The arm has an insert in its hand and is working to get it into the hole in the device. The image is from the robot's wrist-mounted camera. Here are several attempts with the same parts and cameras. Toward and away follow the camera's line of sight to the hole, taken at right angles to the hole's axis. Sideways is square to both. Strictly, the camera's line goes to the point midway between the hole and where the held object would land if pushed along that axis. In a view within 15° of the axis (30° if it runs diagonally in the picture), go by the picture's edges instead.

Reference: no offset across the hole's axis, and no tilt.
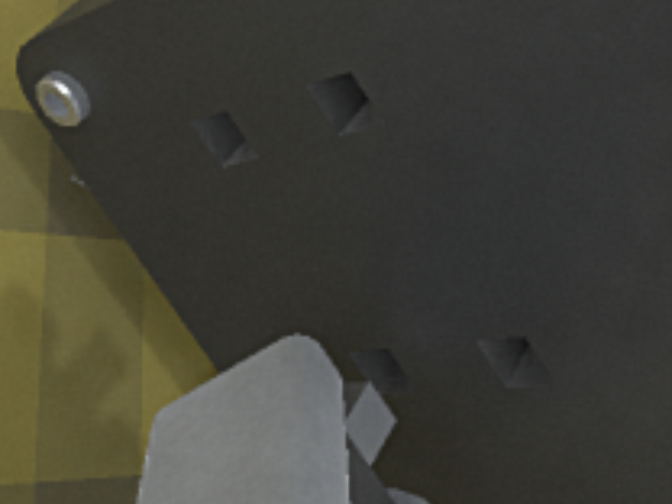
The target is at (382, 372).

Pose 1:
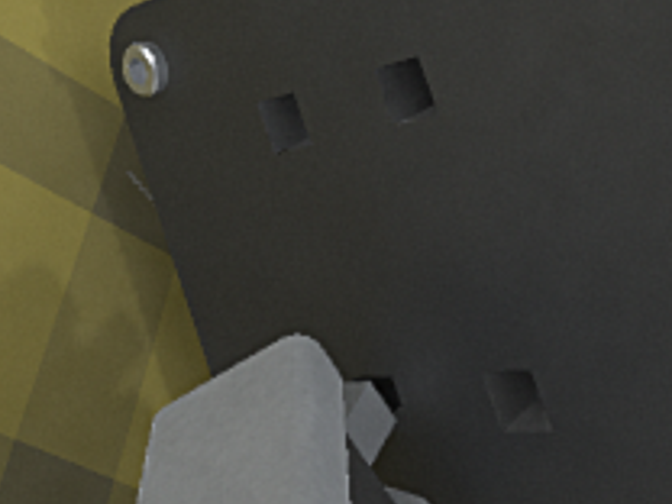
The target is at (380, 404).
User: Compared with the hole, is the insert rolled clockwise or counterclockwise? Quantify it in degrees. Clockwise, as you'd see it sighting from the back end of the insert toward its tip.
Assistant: counterclockwise, 1 deg

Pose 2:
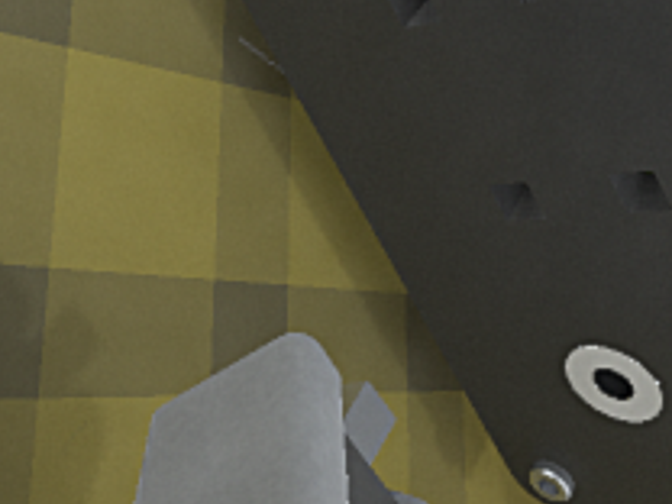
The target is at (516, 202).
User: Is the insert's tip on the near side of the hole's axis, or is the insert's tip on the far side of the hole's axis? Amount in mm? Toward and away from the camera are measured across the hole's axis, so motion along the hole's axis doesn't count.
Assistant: near side, 4 mm

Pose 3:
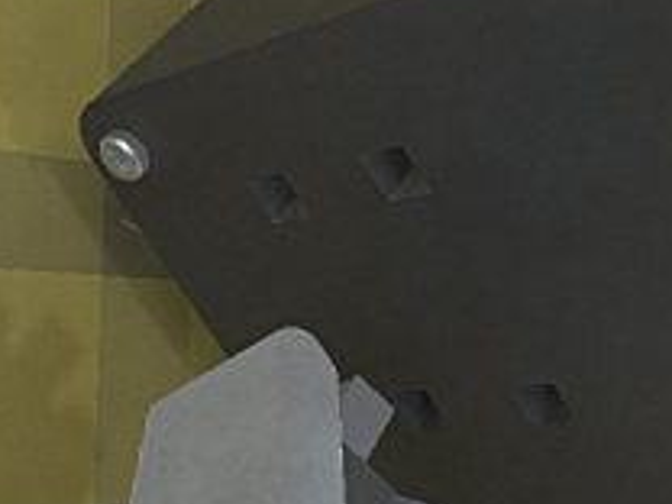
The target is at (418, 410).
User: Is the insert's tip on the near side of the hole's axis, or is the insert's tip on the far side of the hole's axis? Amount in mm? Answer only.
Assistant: near side, 10 mm

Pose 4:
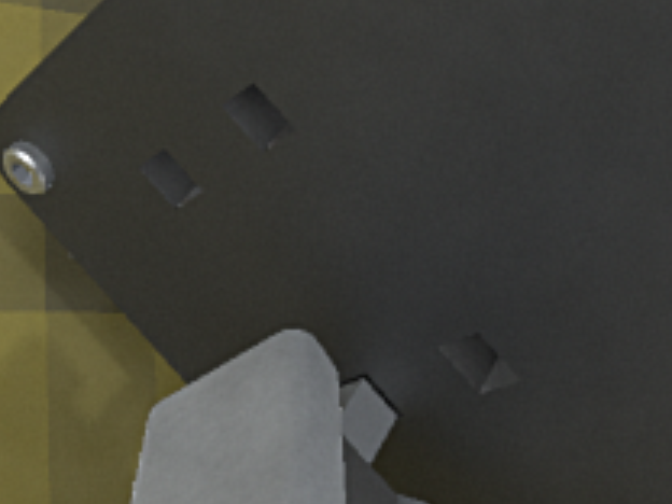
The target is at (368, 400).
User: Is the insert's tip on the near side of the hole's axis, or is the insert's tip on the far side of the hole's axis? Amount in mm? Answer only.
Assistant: 0 mm

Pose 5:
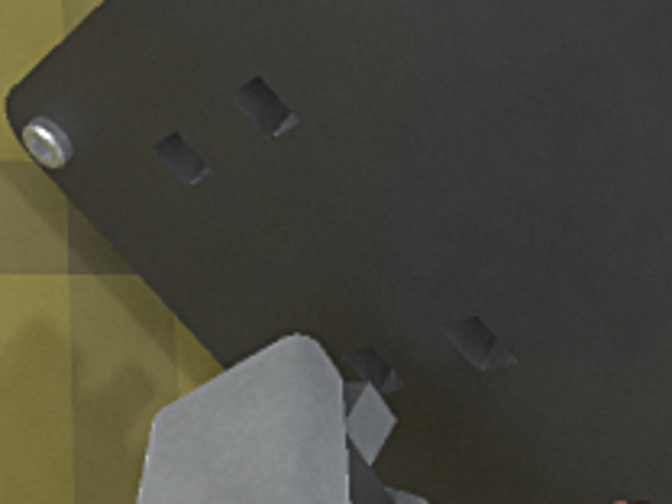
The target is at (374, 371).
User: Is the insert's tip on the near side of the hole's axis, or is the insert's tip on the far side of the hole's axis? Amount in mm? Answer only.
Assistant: near side, 1 mm

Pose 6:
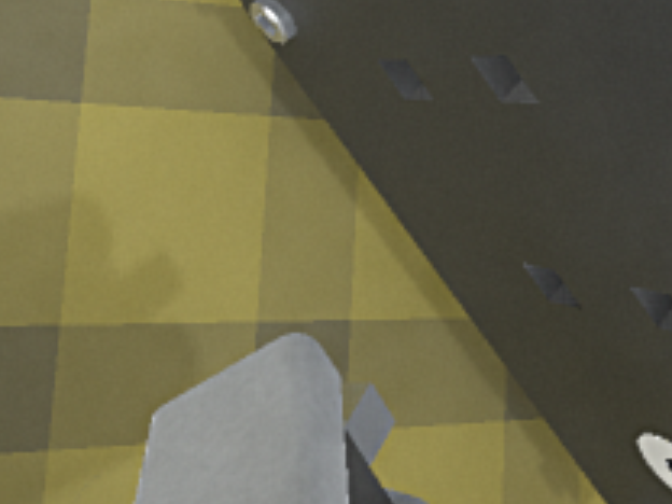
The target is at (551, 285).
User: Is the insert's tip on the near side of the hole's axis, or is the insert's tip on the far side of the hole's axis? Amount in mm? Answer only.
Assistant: near side, 5 mm

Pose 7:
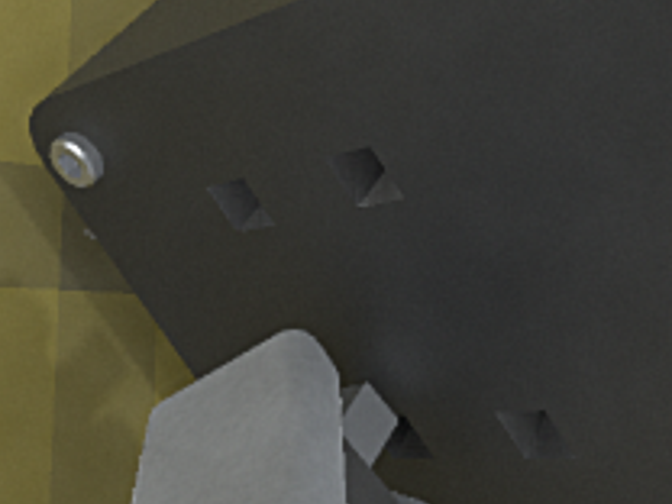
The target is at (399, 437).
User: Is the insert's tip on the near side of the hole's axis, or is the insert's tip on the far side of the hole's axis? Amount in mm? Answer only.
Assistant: near side, 3 mm
